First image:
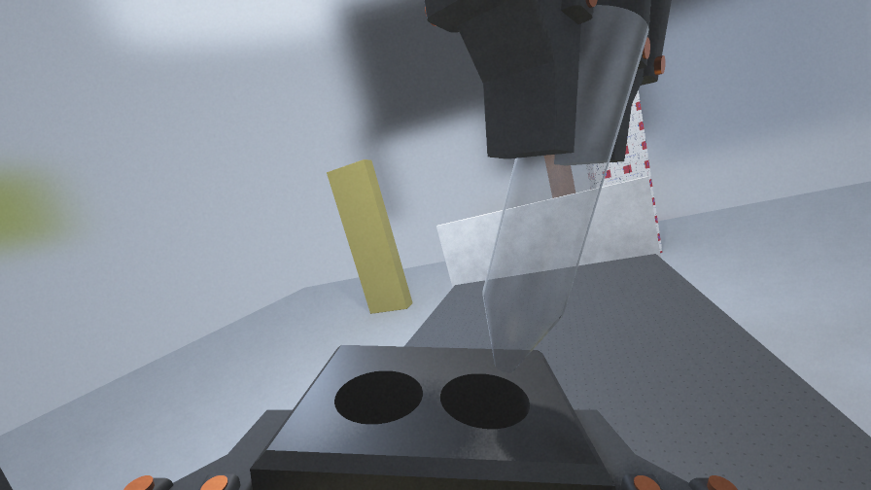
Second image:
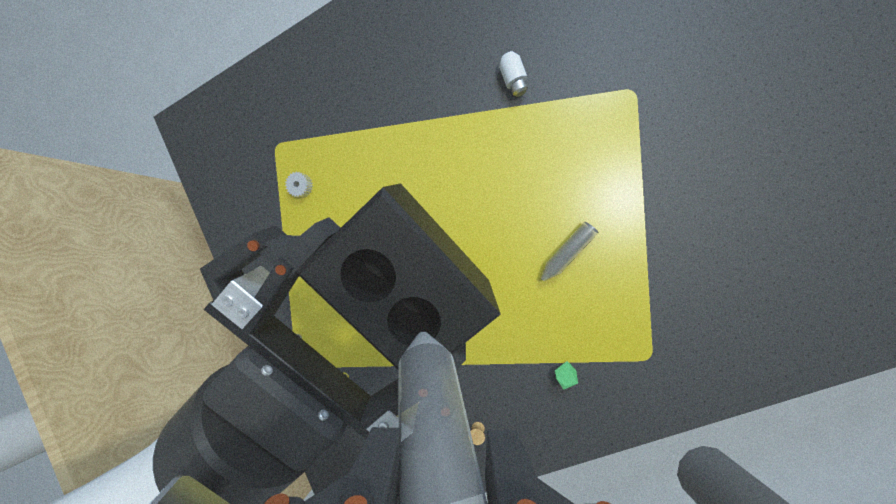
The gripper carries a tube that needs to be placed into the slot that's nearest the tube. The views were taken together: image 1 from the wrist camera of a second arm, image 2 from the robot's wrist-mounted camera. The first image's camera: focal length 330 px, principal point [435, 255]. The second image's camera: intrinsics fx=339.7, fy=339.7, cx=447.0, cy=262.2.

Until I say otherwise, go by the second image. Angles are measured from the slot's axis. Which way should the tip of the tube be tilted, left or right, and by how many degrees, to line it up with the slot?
Right, 10 degrees

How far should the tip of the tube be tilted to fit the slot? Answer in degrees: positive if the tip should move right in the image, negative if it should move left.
+10°

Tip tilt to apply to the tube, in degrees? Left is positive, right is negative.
-10°

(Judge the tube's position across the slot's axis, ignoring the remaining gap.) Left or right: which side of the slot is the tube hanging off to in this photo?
right

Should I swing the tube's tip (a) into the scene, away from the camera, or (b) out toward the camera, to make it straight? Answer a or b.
a

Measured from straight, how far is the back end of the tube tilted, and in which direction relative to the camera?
6°, away from the camera

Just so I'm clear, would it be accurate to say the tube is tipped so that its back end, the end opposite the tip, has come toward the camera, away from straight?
No

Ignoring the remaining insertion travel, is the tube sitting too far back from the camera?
Yes.

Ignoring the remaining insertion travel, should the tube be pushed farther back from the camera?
No.

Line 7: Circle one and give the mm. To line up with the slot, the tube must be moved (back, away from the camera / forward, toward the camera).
Forward, toward the camera, 1.8 mm
